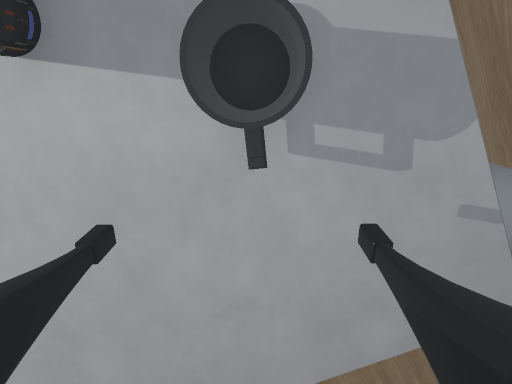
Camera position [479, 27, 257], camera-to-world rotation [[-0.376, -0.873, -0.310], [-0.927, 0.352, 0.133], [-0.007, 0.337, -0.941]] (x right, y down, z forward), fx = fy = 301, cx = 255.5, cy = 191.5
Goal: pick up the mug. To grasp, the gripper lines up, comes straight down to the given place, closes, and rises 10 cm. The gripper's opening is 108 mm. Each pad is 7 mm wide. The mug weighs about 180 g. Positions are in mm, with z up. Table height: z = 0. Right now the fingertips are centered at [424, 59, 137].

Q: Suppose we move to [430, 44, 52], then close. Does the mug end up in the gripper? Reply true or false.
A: true

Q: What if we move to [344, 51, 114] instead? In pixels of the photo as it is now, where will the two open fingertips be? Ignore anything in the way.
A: [214, 323] and [395, 323]

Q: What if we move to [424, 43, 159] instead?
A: [126, 247] and [420, 247]

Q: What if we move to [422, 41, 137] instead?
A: [152, 224] and [398, 223]

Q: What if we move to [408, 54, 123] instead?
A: [153, 244] and [367, 243]

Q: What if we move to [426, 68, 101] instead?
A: [127, 206] and [321, 206]

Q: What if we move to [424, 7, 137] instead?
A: [221, 193] and [478, 192]

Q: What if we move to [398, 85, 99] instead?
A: [129, 255] and [307, 254]

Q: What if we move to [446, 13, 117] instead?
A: [195, 141] and [427, 140]
